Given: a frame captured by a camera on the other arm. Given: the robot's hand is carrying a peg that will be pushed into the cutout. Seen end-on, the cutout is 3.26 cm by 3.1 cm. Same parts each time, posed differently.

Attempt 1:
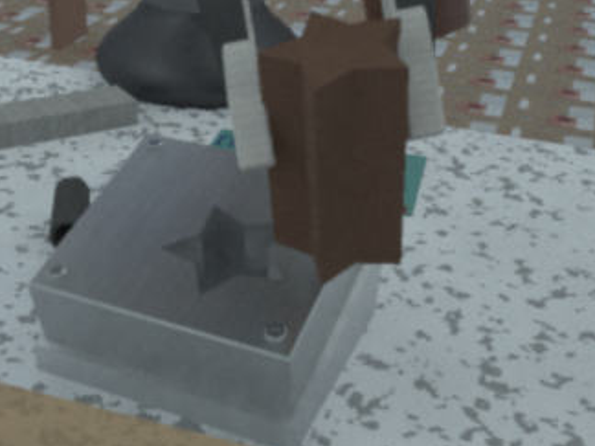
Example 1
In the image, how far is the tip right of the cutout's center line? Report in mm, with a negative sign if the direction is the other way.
26.6
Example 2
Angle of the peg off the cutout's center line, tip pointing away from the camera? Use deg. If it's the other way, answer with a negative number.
-1
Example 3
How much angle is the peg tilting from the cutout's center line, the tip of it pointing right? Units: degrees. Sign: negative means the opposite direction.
2
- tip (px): [342, 239]
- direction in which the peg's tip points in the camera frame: [0.14, 0.70, 0.70]

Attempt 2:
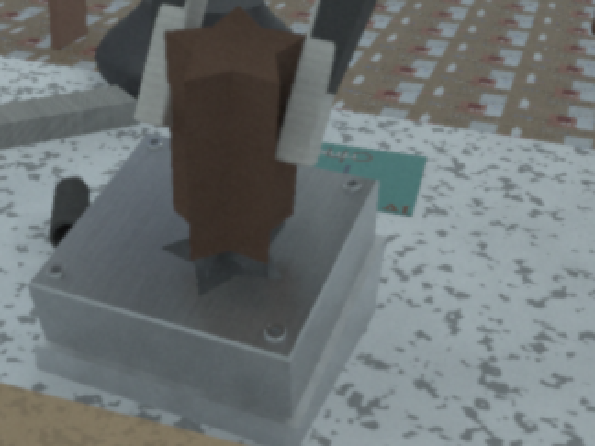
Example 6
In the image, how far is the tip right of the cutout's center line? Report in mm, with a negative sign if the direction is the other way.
1.4
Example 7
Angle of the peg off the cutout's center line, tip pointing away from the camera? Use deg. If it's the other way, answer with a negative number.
2
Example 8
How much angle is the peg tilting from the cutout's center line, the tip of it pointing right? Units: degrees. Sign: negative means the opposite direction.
-4
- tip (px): [232, 225]
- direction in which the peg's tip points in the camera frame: [0.02, 0.67, 0.74]

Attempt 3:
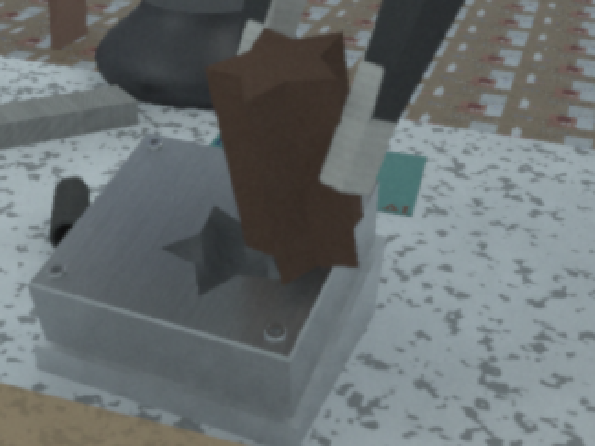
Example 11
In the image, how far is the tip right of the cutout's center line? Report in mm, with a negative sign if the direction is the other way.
19.2
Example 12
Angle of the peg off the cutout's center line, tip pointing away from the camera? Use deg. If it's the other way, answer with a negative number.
-3
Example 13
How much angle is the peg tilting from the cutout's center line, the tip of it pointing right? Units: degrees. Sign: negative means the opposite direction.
7
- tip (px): [308, 243]
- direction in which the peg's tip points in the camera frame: [0.21, 0.71, 0.67]

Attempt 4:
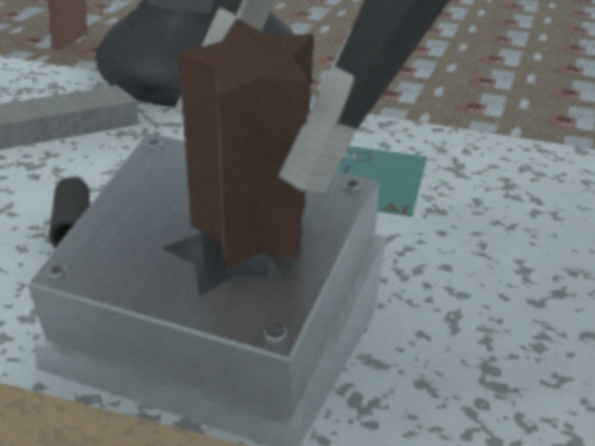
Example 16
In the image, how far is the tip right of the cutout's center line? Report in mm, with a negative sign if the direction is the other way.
6.2
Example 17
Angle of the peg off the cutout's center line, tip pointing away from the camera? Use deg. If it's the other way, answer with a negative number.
1
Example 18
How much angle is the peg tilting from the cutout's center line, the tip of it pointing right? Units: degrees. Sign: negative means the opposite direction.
-3
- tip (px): [252, 230]
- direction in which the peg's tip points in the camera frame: [0.05, 0.68, 0.73]

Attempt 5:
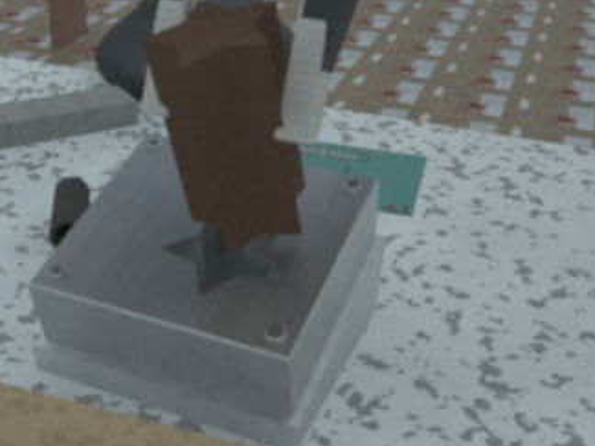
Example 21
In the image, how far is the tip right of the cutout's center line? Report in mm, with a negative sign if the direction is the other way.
6.6
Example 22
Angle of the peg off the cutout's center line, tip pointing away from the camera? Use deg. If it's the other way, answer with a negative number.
-3
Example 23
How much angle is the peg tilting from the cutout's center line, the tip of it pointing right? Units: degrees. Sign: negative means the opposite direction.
7
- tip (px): [252, 214]
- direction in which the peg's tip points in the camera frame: [0.21, 0.71, 0.67]
